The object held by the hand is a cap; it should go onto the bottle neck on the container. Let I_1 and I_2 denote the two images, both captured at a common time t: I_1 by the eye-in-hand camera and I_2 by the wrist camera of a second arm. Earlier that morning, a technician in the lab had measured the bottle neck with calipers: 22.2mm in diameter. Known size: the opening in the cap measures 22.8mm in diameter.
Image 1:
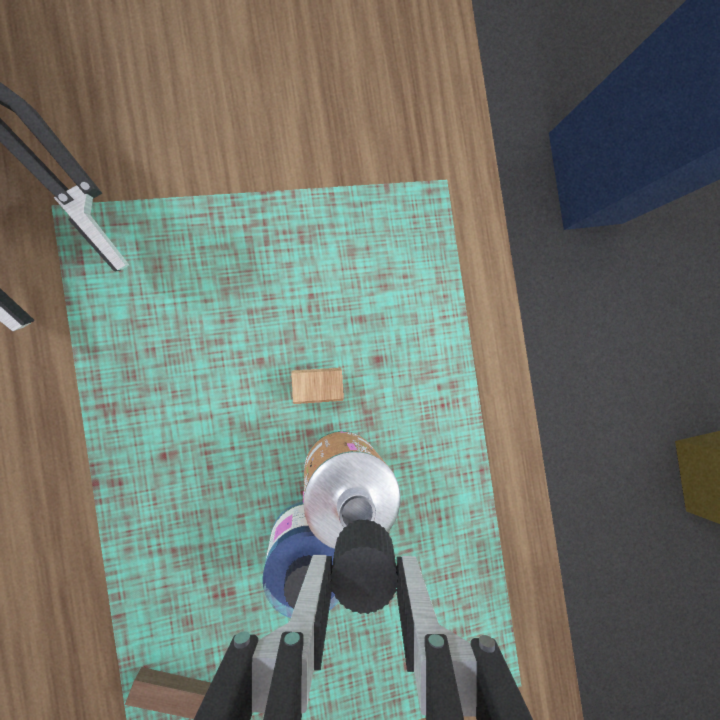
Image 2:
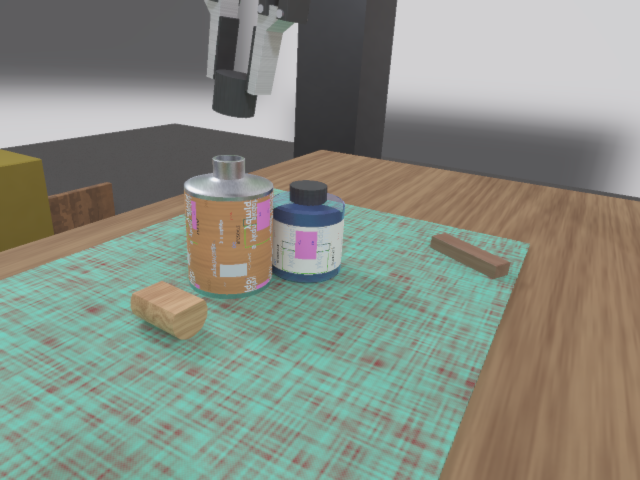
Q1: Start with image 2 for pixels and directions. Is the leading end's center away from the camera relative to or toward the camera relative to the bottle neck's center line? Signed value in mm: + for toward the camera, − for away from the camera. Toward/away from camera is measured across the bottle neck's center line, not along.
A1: -1.5
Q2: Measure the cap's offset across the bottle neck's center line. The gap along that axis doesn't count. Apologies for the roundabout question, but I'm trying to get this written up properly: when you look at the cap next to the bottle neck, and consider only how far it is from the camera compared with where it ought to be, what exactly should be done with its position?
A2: Move it closer to the camera
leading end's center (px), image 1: (364, 548)
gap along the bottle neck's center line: 31.4 mm
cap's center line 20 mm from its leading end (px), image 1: (364, 573)
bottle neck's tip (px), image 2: (228, 158)
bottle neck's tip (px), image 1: (357, 513)
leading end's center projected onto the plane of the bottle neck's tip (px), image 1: (355, 520)
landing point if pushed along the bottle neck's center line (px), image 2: (234, 157)
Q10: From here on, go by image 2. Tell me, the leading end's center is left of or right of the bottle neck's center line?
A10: right
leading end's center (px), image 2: (233, 111)
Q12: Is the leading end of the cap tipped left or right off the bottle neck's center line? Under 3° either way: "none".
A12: left
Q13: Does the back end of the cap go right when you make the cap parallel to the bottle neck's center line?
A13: no
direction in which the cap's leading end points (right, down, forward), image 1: [0.01, 0.00, 1.00]
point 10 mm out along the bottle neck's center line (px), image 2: (228, 143)
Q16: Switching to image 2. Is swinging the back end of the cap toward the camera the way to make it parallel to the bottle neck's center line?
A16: no
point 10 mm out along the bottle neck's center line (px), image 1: (360, 521)
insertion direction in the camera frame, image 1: [-0.16, 0.02, 0.99]
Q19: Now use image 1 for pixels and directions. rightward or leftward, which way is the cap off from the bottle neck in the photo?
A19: leftward
